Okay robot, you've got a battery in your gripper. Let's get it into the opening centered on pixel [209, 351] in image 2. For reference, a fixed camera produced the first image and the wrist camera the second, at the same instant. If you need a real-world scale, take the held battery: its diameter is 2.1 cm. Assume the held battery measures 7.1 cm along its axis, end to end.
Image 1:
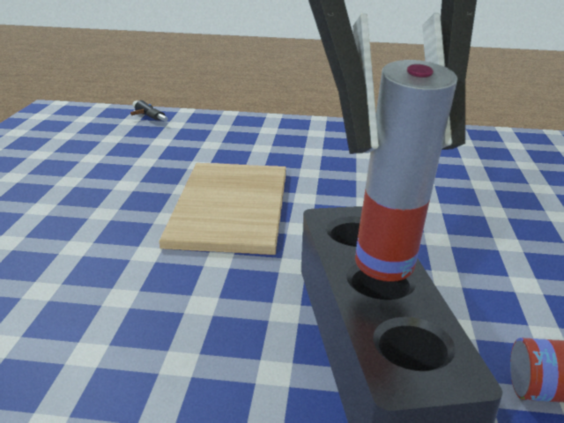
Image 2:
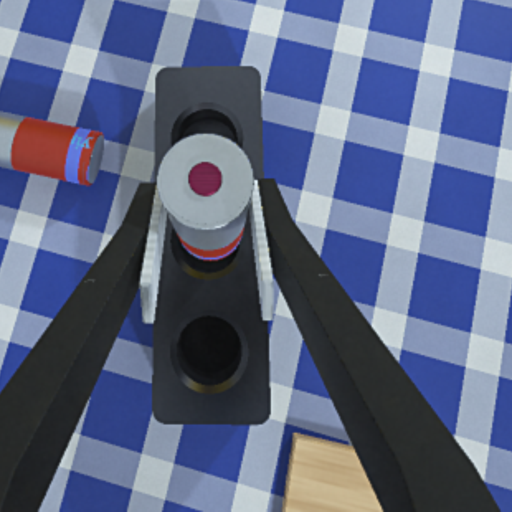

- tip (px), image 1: (384, 261)
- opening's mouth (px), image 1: (356, 231)
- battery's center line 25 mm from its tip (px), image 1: (395, 203)
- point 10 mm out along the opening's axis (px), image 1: (358, 210)
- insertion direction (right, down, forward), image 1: [-0.02, 0.88, 0.47]
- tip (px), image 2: (210, 227)
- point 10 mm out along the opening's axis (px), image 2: (208, 357)
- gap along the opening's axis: 10.4 mm
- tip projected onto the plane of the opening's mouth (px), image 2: (210, 227)
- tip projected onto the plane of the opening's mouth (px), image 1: (381, 285)

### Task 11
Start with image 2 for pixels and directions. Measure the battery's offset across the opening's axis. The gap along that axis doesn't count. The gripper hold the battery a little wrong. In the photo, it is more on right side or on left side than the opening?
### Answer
Right side

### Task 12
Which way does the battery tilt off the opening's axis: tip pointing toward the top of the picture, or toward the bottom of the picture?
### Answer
down

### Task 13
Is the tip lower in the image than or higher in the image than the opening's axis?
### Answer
higher

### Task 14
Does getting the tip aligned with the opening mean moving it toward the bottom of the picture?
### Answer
yes

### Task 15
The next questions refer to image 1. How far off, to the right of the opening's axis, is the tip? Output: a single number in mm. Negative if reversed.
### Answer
11.9

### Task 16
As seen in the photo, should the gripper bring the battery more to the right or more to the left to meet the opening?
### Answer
It should bring it more to the left.
